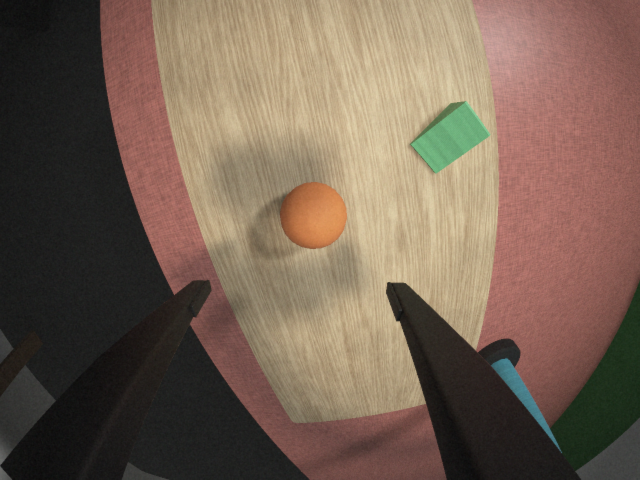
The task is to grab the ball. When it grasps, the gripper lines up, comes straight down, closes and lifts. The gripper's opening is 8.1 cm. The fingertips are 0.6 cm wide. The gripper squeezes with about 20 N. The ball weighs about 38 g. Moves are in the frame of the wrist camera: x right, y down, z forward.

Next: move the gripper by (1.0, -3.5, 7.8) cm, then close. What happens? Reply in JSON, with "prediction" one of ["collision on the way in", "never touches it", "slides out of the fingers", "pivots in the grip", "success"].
{"prediction": "success"}

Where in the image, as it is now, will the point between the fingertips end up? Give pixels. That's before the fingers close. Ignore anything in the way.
(319, 221)

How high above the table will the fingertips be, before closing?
3.0 cm

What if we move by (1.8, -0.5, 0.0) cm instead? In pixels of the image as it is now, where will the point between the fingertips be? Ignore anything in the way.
(336, 276)

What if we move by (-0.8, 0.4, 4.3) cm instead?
(288, 281)

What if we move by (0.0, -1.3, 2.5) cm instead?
(300, 254)

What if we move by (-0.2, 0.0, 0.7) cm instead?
(294, 285)

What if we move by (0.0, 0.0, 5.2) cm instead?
(303, 273)

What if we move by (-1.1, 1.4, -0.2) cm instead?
(271, 318)

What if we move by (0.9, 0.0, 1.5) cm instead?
(316, 282)

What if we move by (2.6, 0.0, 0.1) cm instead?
(354, 287)
